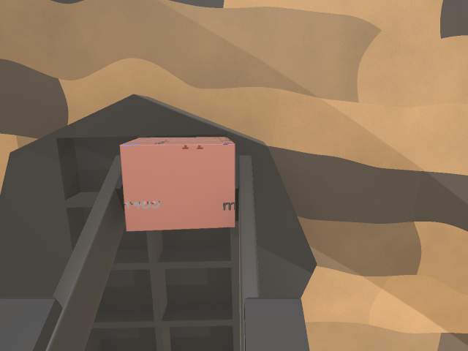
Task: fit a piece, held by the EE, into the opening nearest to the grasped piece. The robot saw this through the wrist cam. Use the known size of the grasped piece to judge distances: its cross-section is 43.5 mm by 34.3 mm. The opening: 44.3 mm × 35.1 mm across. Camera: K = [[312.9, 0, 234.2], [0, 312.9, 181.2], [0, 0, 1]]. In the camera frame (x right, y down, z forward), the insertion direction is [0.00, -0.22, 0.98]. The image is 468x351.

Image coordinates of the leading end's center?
x=184, y=170
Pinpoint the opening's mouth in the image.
x=188, y=166
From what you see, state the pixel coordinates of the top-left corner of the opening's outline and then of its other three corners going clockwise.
x=145, y=135, x=227, y=134, x=229, y=196, x=150, y=198
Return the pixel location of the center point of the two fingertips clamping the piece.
x=185, y=171
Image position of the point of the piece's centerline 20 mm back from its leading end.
x=182, y=178
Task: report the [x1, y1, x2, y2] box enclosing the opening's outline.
[145, 134, 229, 198]
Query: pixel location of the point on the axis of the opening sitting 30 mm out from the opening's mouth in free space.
x=178, y=178
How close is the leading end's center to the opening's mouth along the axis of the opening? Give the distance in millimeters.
Can't tell exactly when looking along the axis: roughly 0 to 18 mm. A side view would help.
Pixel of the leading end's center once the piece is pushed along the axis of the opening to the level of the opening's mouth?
x=187, y=167
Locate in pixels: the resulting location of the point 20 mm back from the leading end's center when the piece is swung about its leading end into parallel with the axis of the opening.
x=177, y=178
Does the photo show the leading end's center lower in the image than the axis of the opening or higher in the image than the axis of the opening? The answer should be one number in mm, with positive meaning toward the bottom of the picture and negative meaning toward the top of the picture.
0.0
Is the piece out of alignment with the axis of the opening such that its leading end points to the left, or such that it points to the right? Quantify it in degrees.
6° left
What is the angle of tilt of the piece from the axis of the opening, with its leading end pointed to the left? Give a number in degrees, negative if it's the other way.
+6
